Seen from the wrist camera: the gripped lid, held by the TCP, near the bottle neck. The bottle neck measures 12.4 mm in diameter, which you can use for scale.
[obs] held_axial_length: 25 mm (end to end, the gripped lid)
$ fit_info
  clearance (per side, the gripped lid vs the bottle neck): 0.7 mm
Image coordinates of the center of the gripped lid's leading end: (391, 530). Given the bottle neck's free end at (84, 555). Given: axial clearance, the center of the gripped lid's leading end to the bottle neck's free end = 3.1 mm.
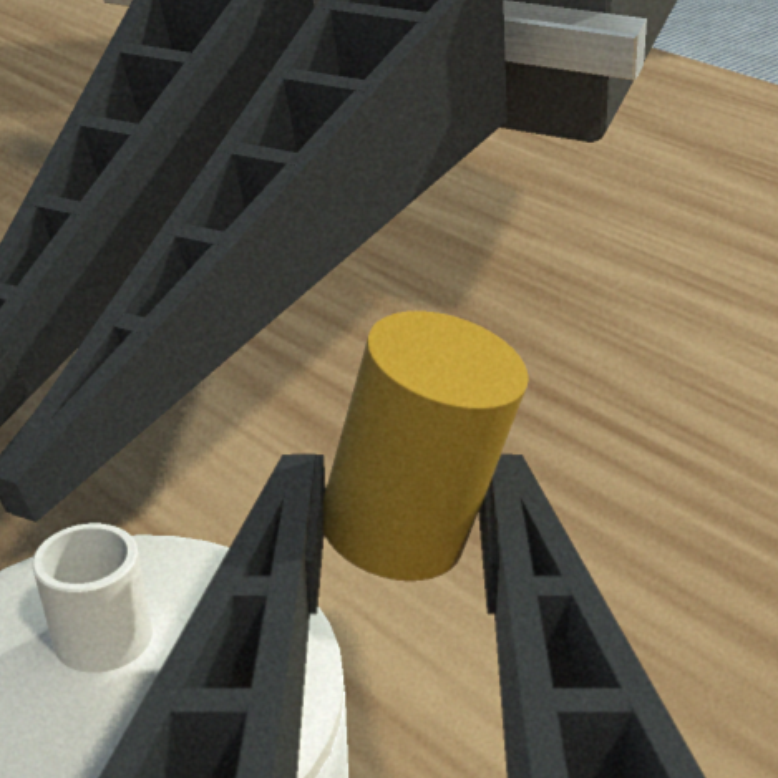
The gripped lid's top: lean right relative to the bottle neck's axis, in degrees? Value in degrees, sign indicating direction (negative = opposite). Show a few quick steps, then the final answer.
Bottom at (391, 530)
20 mm back along its center line: (436, 395)
If it were straight, that would be at (390, 389)
The difference has a component of 44.4 px right
At about 9.13 px/mm, that's 44.4 / 9.13 = 4.9 mm
Its top leans asin(4.9 / 20) = 14° that way, so its bottom points left
Final answer: 14
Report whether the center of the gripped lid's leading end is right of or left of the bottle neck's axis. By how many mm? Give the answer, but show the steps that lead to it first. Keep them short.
Bottom at (391, 530), bottle neck at (84, 555)
Gap along the axis ≈ 3.1 mm
Pushed straight on, it lands at (391, 550)
Its miss has a component of 305.4 px right
Scale that way ≈ 8.4 px/mm
Offset = 305.4 / 8.4 = 36.4 mm
Final answer: 36.4 mm right
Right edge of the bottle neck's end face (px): (137, 549)
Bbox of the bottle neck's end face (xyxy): [32, 522, 137, 590]
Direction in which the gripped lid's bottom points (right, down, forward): [-0.25, 0.74, 0.63]
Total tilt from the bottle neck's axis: 14 degrees
